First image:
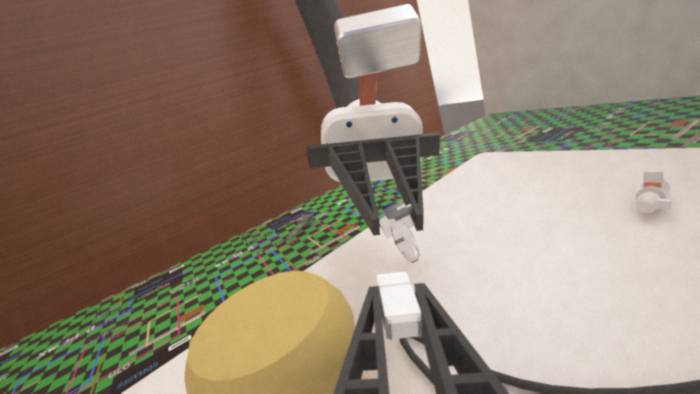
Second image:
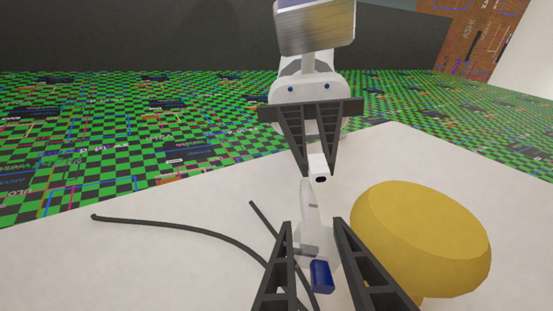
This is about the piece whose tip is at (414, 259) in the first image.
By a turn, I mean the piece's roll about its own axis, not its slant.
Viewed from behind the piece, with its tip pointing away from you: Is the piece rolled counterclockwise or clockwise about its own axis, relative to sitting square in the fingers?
Clockwise
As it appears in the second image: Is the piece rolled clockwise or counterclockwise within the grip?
Clockwise
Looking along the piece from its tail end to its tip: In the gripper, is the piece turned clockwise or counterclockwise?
Clockwise
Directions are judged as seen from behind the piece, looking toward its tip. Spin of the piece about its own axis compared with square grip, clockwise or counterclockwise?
Clockwise
